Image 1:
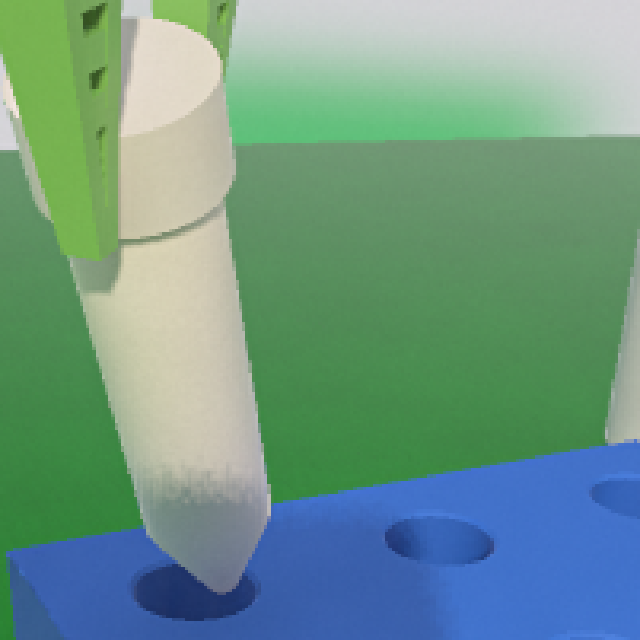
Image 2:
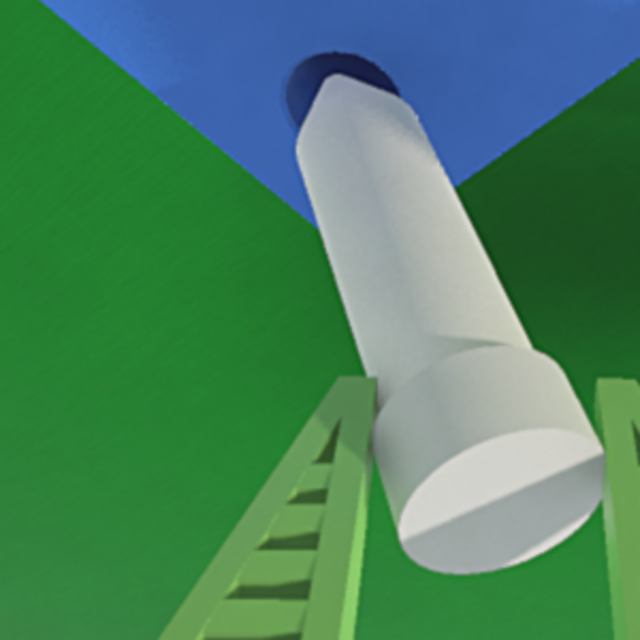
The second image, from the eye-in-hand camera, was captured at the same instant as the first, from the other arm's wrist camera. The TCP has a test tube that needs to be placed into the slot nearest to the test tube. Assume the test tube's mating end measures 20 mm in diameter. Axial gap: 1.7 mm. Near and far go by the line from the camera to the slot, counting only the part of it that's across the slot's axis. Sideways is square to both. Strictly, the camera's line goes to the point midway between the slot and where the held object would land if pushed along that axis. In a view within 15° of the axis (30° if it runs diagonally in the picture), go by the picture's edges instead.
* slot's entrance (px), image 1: [195, 586]
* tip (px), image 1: [223, 581]
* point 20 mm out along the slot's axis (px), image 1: [194, 478]
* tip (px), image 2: [337, 87]
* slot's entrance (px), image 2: [343, 106]
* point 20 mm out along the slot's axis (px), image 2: [317, 173]
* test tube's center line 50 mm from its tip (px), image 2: [412, 273]
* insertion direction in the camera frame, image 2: [0.08, -0.66, 0.75]
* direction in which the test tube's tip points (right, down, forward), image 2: [-0.33, -0.63, 0.70]
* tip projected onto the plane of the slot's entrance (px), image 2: [339, 82]
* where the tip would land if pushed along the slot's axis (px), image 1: [223, 590]

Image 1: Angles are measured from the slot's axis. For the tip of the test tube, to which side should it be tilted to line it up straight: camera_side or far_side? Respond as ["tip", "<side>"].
["tip", "camera_side"]

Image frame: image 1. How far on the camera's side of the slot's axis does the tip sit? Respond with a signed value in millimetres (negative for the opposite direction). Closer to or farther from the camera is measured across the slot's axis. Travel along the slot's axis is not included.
1.4

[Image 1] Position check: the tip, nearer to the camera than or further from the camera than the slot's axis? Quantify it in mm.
nearer, 1.4 mm

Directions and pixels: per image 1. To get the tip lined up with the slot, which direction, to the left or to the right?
left

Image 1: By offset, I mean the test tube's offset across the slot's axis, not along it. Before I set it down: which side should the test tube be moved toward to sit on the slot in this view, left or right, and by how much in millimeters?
Left, 4.6 millimeters
